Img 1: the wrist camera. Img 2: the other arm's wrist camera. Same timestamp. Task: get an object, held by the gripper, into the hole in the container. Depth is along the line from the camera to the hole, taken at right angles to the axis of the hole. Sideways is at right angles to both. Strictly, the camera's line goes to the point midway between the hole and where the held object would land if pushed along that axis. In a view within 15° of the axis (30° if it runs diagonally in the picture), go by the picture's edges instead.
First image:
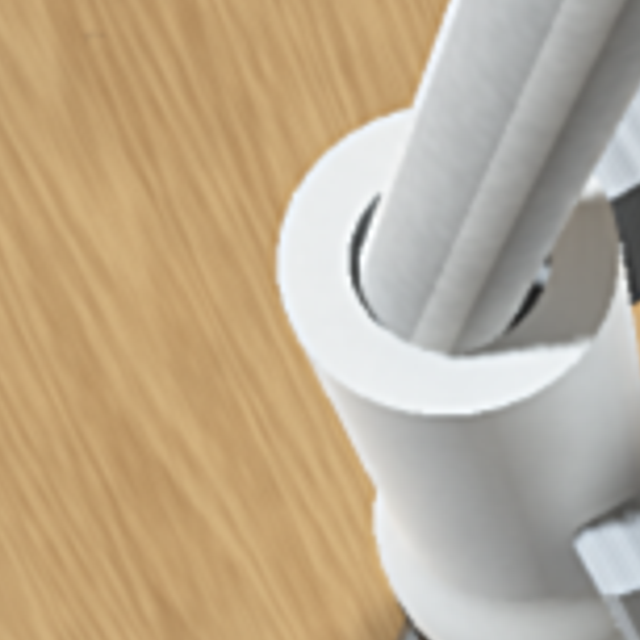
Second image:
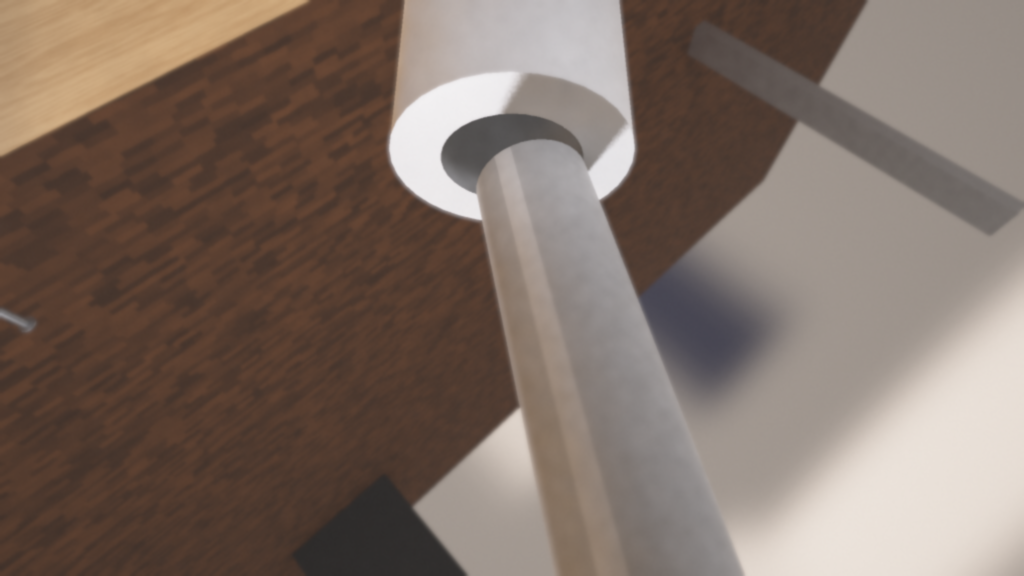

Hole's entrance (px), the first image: (450, 256)
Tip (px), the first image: (441, 277)
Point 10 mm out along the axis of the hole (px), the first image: (418, 160)
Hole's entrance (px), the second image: (511, 161)
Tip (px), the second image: (532, 185)
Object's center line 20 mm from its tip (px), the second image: (615, 470)
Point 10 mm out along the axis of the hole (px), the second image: (511, 298)
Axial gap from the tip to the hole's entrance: 1 mm
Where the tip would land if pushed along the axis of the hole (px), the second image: (531, 169)
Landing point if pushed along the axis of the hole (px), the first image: (445, 288)
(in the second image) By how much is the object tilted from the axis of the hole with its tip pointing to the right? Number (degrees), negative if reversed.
-10
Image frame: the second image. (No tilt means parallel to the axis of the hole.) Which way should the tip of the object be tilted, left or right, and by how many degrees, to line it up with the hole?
Right, 10 degrees
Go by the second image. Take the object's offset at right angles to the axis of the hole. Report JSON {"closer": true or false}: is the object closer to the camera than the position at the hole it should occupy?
{"closer": false}
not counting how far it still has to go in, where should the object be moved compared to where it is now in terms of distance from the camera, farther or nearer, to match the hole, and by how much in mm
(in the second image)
nearer, 1 mm
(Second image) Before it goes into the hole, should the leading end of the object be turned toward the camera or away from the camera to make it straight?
toward
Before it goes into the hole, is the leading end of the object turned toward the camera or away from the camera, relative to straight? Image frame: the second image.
away
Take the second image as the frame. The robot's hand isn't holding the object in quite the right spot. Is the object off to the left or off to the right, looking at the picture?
It's off to the right.
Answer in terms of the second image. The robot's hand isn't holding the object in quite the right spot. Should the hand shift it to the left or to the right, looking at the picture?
It should shift it to the left.
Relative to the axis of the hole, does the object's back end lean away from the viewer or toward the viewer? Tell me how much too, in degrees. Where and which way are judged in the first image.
Toward, 8°
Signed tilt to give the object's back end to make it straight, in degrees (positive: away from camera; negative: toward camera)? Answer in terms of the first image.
+8°
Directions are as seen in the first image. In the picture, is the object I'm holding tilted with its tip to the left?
Yes
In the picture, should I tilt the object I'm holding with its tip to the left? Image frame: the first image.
No
